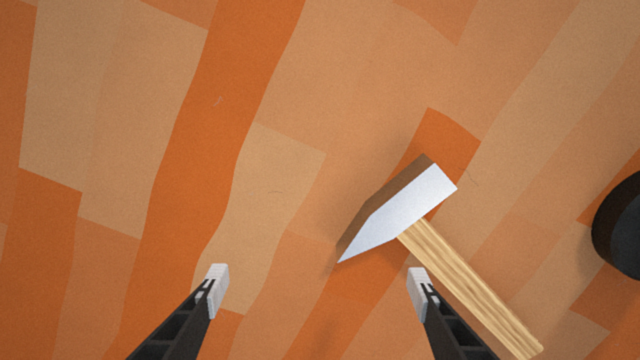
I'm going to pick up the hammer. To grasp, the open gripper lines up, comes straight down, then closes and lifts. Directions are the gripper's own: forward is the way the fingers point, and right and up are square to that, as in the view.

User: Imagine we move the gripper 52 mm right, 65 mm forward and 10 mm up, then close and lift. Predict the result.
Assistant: It's held firmly, and lifts cleanly.

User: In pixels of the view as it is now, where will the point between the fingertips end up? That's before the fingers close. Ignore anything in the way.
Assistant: (393, 207)

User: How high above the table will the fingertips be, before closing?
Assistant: 9 mm

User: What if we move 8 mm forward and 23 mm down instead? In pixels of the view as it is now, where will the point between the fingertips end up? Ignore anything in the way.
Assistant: (317, 300)

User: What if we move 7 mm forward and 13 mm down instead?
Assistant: (318, 286)

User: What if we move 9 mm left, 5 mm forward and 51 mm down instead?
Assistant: (302, 340)

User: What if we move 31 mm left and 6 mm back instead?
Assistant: (257, 281)
